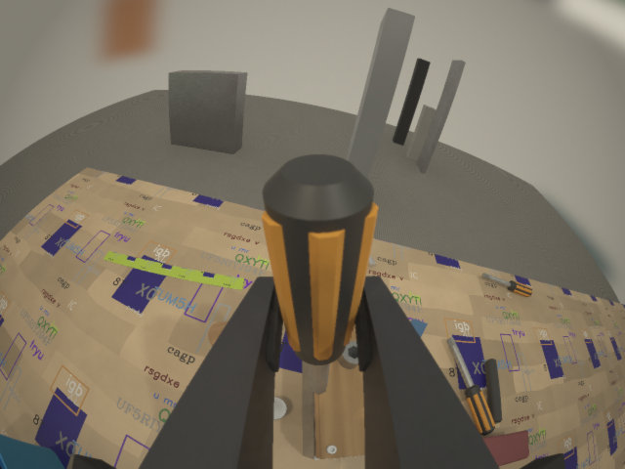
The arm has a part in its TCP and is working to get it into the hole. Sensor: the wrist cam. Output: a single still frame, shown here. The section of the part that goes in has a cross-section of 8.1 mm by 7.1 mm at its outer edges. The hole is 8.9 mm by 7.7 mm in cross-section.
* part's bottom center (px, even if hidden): [319, 388]
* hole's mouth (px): [354, 352]
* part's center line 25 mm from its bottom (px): [319, 375]
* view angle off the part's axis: 13 degrees
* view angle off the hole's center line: 28 degrees
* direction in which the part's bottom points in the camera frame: [0.02, 0.77, 0.63]
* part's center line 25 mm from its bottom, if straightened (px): [330, 375]
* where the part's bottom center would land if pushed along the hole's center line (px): [316, 390]
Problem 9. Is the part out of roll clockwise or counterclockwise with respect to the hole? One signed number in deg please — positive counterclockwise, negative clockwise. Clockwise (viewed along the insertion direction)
-2
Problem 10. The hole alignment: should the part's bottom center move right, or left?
right
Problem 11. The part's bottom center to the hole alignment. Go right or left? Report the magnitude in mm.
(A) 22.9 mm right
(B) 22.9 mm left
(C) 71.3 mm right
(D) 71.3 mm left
A
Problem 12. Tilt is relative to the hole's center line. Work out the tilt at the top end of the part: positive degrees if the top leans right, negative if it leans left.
-11°
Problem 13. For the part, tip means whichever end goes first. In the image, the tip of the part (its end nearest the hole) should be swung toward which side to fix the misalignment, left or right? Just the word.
left
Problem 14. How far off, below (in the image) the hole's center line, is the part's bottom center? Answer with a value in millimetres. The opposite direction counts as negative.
24.4
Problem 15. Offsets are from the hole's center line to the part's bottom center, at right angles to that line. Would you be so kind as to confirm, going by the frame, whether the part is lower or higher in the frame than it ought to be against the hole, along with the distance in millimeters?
Lower, 24.4 mm
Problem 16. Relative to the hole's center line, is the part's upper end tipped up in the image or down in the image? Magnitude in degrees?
0 degrees
